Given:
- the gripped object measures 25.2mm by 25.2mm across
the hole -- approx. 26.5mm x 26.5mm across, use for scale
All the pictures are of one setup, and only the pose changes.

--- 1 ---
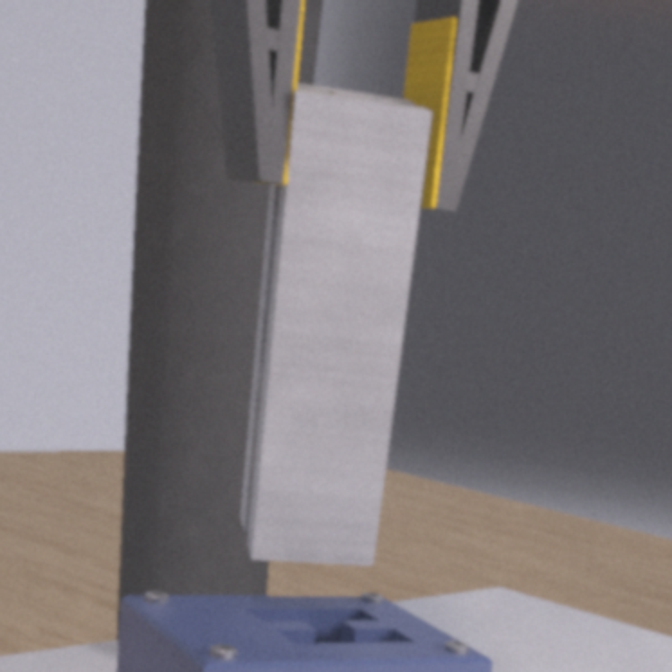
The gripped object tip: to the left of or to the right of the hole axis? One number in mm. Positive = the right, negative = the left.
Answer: -6.8
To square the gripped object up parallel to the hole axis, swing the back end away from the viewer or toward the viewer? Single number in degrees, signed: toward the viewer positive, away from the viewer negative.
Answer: -9
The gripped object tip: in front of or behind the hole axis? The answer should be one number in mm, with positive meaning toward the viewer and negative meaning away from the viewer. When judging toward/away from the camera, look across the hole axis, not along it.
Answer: -17.2
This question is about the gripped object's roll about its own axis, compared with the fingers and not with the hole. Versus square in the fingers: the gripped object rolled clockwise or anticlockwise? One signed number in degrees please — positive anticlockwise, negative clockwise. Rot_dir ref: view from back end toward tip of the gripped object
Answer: -14
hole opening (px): (329, 625)

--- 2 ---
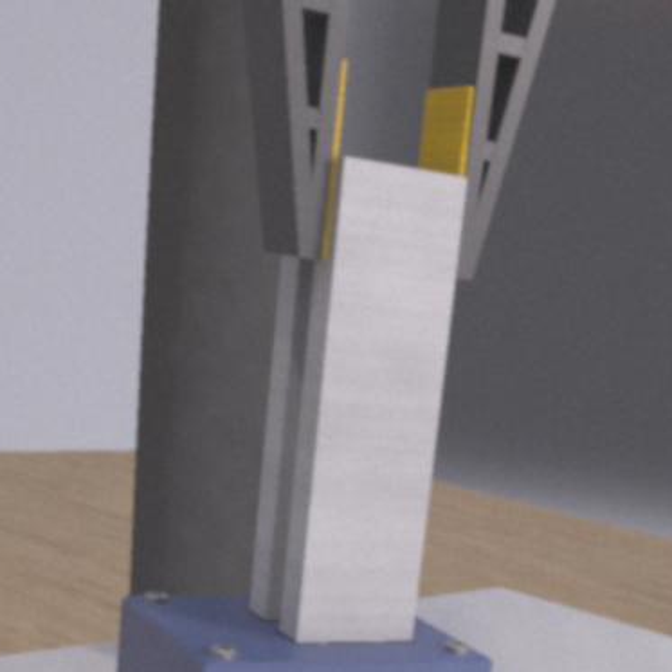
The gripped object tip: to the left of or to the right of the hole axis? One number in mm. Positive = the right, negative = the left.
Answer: 0.0
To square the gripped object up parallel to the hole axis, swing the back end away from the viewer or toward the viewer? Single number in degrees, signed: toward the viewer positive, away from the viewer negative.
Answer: 0
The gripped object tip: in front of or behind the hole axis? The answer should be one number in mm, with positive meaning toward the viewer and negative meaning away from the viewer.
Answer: 0.0
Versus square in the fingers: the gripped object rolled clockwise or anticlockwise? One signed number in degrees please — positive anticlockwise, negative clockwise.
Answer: 0
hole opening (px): (329, 625)

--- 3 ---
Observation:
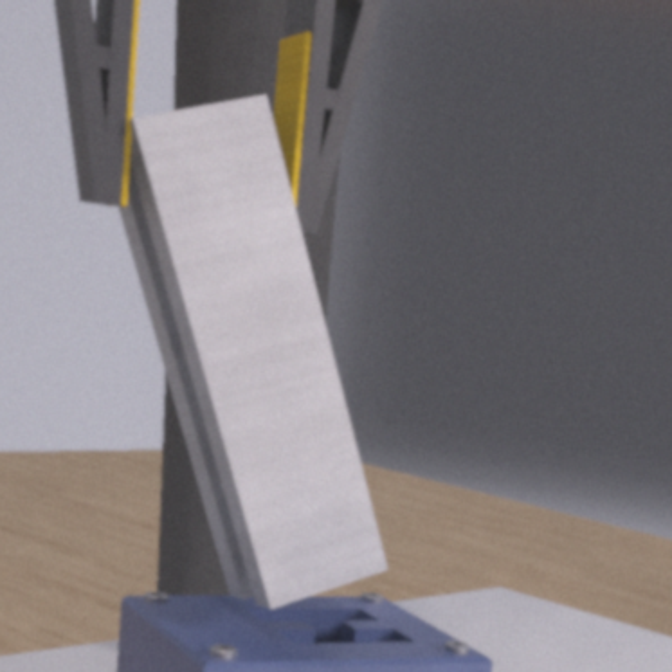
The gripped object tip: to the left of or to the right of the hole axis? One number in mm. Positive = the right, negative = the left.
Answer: -5.3
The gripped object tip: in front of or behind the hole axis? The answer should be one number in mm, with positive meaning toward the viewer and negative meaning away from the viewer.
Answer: +2.9
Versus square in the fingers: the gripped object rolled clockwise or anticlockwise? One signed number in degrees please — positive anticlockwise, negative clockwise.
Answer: +3
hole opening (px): (329, 625)
